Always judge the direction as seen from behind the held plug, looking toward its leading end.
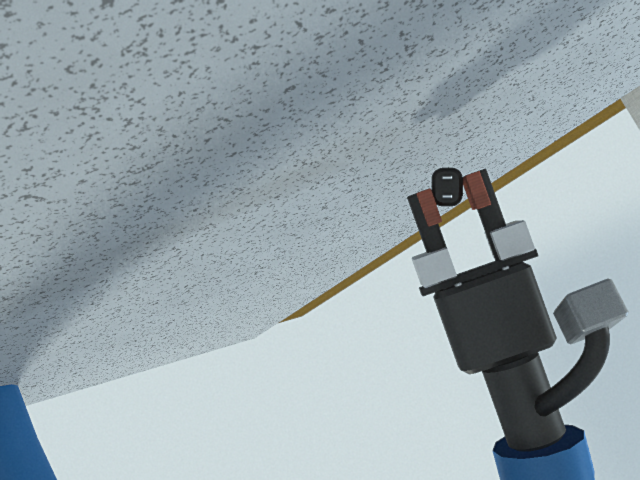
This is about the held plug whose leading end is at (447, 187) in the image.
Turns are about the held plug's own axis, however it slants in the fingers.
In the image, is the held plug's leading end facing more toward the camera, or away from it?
toward
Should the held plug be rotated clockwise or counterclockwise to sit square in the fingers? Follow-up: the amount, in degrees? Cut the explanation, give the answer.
clockwise, 19°
